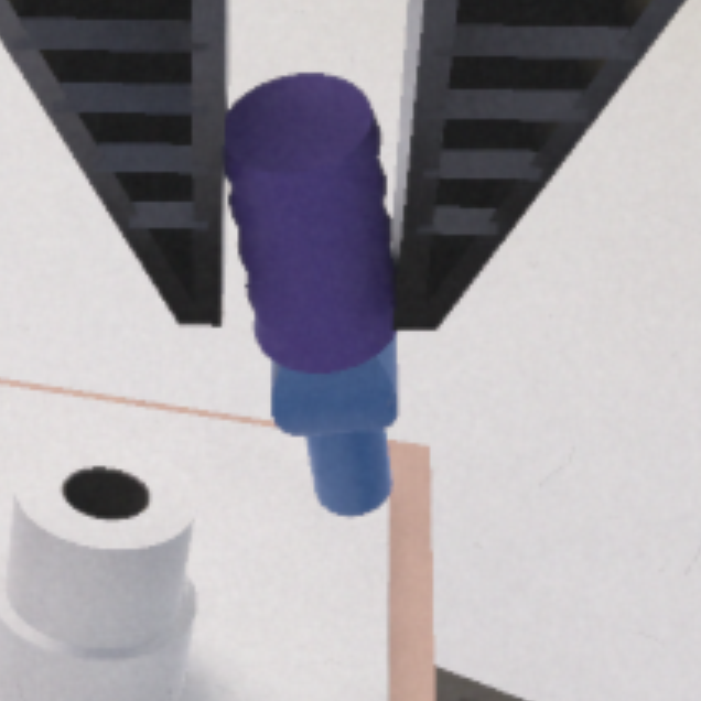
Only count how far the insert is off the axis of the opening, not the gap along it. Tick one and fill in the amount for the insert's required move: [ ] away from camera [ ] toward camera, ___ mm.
Toward camera, 3.9 mm
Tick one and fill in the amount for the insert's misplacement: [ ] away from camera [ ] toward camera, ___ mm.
Away from camera, 3.9 mm
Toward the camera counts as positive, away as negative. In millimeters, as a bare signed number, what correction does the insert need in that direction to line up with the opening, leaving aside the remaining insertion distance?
3.9
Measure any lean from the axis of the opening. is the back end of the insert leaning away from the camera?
no
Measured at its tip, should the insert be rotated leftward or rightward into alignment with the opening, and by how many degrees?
Leftward, 15°
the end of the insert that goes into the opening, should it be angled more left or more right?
left
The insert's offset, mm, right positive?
27.0 mm
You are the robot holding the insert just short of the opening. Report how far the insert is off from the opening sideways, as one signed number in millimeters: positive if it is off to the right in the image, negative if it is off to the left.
+27.0 mm
